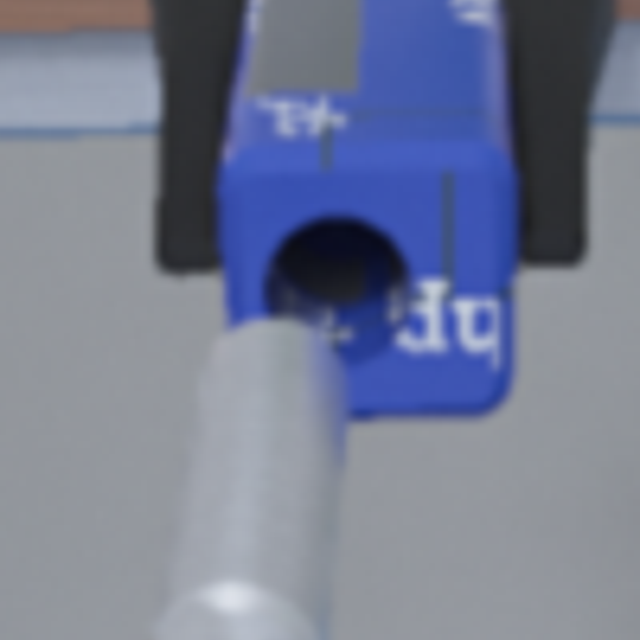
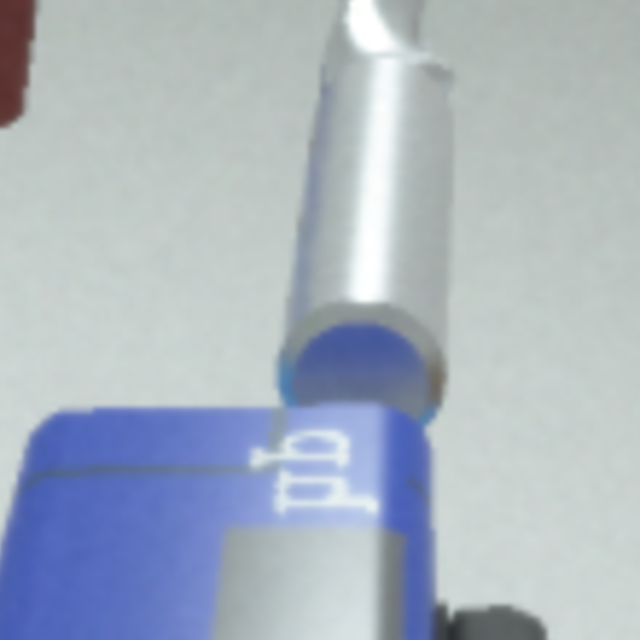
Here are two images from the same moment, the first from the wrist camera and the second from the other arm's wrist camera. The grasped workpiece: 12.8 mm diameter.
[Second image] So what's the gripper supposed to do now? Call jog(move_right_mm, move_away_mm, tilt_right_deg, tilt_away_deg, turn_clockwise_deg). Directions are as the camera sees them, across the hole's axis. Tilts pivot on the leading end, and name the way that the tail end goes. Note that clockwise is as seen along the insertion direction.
jog(-4.7, 0.8, -1, -1, 0)
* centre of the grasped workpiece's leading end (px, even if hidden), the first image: (274, 389)
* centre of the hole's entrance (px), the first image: (338, 292)
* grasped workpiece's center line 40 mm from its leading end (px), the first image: (245, 597)
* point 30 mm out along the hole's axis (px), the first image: (330, 416)
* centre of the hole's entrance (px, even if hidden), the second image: (280, 560)
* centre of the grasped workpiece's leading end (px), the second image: (360, 385)
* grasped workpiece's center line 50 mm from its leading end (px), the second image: (383, 134)
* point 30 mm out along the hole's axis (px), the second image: (299, 357)
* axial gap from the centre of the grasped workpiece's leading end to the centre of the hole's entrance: 24.7 mm
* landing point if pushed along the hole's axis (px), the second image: (351, 555)
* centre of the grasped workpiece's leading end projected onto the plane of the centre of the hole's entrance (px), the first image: (285, 289)
